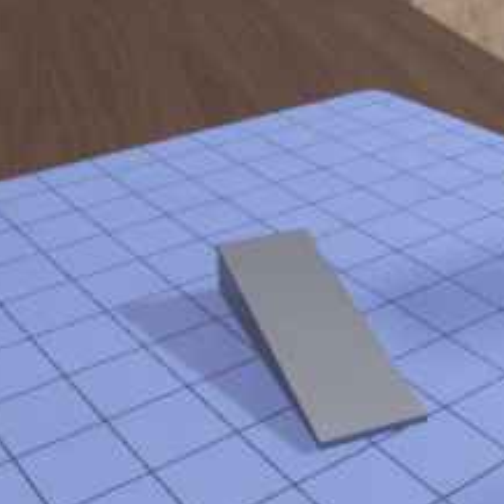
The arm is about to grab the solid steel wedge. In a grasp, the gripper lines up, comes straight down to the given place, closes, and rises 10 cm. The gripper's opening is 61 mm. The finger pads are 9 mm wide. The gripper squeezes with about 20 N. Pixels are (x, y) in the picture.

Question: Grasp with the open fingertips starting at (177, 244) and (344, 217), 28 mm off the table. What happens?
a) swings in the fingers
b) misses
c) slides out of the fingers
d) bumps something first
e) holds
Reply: b
